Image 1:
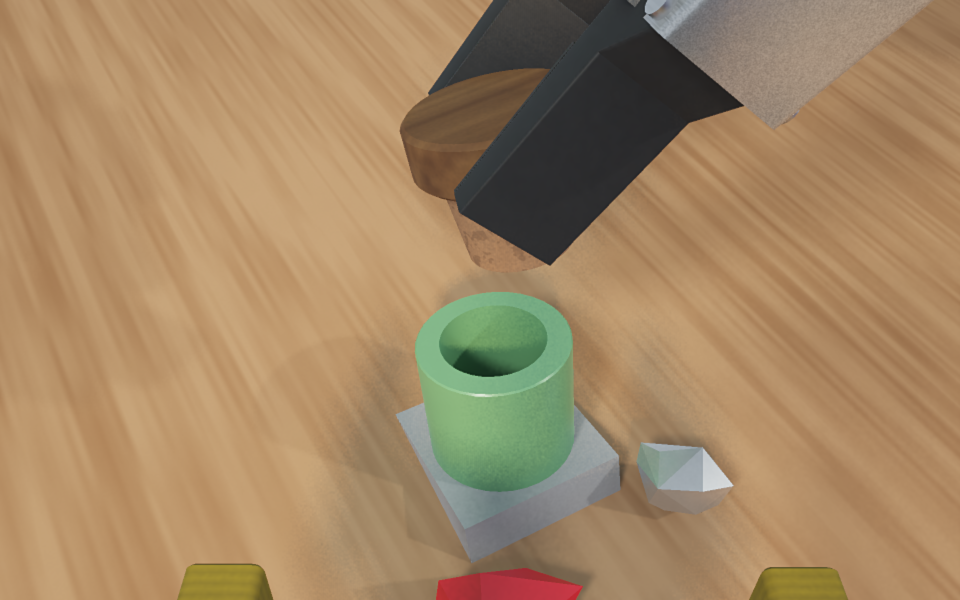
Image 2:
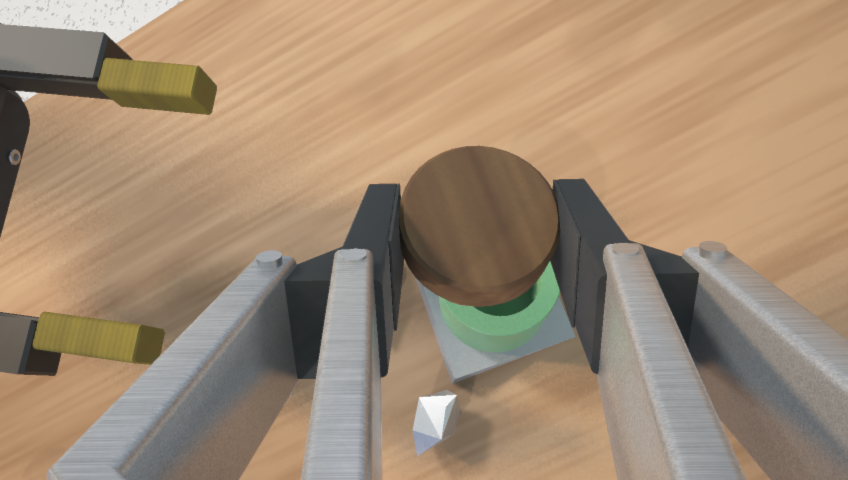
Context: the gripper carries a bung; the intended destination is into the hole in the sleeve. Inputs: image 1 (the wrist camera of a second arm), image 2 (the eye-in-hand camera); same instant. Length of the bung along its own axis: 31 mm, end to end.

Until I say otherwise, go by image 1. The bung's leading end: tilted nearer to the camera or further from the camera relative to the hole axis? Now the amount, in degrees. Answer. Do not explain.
4° nearer

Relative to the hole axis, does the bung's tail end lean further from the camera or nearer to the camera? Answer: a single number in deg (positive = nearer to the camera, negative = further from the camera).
-4

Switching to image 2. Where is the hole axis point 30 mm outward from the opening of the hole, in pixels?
[507, 245]

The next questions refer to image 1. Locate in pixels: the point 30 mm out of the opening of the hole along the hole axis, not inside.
[483, 237]

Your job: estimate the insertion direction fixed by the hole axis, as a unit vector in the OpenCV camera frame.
[0.08, 0.78, 0.61]

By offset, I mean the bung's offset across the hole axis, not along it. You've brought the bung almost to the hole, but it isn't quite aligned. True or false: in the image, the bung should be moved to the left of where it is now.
True

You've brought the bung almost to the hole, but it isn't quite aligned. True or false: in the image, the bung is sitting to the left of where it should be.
False

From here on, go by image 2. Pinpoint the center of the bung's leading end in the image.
[467, 265]

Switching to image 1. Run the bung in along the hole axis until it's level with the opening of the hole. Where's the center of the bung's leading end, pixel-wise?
[528, 364]

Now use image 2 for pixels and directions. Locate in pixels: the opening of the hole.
[499, 274]

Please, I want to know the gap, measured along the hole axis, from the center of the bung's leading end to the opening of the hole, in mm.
34.8

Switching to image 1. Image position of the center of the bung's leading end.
[521, 242]

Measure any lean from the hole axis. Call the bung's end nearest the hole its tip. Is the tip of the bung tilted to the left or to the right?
The tip is tilted to the right.

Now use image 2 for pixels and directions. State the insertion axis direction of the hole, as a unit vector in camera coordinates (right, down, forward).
[0.04, 0.30, 0.95]

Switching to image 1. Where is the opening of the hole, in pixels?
[493, 339]

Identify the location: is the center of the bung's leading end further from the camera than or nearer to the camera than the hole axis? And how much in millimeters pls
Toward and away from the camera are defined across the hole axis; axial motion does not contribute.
10.2 mm nearer

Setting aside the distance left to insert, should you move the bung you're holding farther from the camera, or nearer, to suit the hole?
Farther

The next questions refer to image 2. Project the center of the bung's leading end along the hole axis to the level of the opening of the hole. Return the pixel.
[464, 295]

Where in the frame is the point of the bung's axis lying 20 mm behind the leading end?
[475, 233]

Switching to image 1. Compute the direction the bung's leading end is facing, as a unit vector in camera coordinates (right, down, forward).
[0.21, 0.81, 0.55]

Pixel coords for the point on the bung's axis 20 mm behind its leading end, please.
[502, 155]

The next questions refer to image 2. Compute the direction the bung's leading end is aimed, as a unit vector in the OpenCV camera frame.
[-0.04, 0.41, 0.91]
